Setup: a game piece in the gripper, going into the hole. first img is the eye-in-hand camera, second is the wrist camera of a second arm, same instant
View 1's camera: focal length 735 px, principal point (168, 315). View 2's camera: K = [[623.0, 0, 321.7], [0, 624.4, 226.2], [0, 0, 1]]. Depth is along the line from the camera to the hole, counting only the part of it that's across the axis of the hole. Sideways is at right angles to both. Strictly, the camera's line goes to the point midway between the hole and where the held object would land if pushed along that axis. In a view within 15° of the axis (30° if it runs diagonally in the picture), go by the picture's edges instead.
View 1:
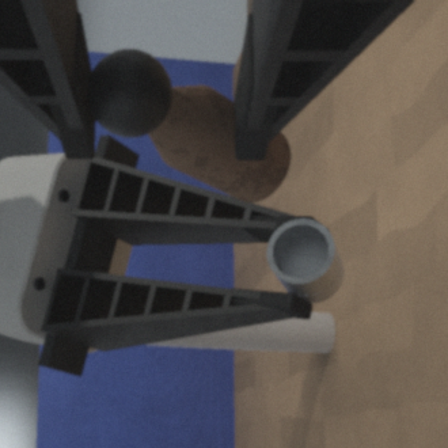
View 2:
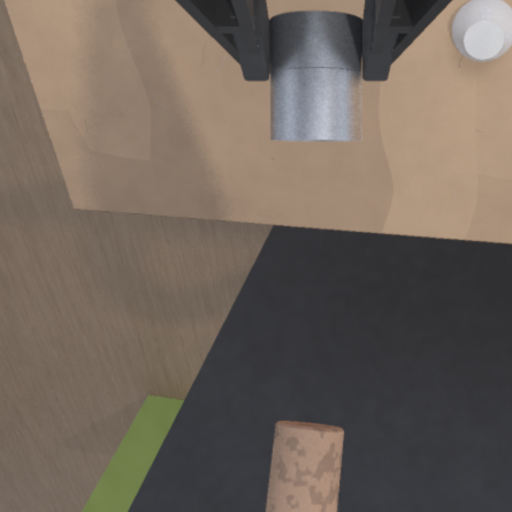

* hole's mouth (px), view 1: (300, 251)
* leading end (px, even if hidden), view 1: (258, 165)
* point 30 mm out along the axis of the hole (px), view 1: (279, 213)
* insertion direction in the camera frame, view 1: [0.33, 0.21, 0.92]
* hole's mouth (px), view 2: (316, 140)
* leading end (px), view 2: (310, 425)
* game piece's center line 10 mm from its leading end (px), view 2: (305, 472)
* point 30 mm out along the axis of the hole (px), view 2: (316, 283)
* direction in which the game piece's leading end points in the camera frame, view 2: [0.10, -0.97, 0.24]
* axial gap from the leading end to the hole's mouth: 62 mm
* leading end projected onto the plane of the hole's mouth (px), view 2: (309, 140)
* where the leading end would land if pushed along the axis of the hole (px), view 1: (307, 257)

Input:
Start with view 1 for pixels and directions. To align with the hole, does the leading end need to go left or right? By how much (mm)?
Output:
1 mm left

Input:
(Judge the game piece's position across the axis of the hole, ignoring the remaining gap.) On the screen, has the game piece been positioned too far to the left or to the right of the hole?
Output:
It has been positioned too far to the right.

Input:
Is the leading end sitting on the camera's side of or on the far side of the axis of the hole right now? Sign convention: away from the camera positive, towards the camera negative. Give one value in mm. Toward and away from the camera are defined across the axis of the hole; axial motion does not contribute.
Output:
-3

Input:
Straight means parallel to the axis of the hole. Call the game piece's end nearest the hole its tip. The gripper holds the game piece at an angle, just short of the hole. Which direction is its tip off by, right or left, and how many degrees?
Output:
Right, 20 degrees

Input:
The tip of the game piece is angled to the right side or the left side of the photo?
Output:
It is angled to the right side.
